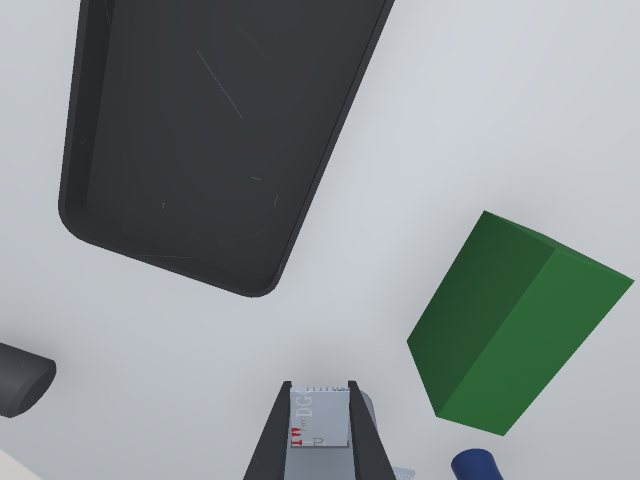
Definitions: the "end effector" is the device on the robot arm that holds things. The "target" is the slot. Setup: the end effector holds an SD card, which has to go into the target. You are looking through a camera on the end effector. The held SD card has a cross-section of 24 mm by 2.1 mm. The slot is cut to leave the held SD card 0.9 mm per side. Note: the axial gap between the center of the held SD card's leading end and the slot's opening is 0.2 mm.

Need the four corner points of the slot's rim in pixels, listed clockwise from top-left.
(291, 440), (348, 439), (349, 448), (290, 448)
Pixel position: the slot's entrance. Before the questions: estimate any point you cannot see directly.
(320, 444)
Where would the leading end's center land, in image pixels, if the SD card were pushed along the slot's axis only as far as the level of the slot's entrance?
(319, 444)
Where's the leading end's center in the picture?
(319, 443)
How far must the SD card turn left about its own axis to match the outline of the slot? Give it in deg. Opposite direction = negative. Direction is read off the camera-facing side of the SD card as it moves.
0.0
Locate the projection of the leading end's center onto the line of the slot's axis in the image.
(320, 443)
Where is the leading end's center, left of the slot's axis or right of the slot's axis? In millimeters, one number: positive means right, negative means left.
-0.2
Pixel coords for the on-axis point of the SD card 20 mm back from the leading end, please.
(319, 410)
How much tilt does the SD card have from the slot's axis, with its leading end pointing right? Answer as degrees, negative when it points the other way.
-0.1
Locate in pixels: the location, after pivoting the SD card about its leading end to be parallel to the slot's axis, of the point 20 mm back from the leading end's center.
(319, 410)
